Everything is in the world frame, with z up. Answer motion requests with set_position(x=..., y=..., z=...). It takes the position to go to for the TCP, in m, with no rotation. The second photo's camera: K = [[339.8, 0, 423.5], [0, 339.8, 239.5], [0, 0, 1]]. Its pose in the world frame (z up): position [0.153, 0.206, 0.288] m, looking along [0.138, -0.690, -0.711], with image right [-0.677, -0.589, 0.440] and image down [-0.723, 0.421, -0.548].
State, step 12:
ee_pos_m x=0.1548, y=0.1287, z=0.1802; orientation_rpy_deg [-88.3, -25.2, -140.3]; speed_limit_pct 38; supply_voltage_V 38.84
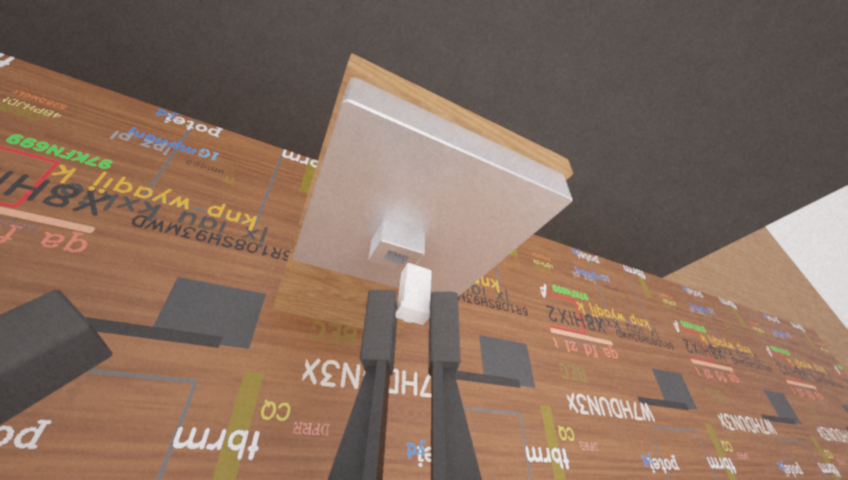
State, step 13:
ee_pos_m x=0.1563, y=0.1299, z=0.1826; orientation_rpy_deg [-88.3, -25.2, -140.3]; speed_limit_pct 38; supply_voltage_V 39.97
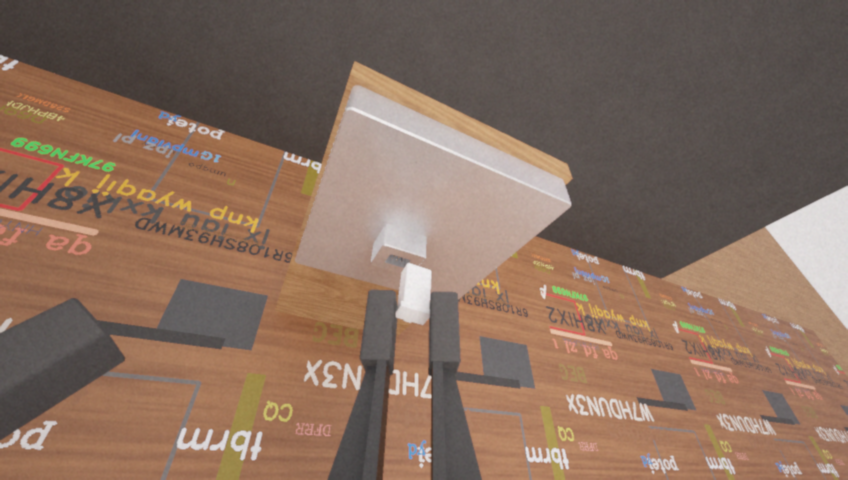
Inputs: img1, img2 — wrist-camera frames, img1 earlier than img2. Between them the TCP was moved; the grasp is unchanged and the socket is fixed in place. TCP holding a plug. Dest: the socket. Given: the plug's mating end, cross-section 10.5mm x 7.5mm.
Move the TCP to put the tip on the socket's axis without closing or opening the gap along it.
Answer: set_position(x=0.1561, y=0.1297, z=0.1583)

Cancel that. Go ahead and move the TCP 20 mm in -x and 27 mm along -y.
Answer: set_position(x=0.1363, y=0.1029, z=0.1826)
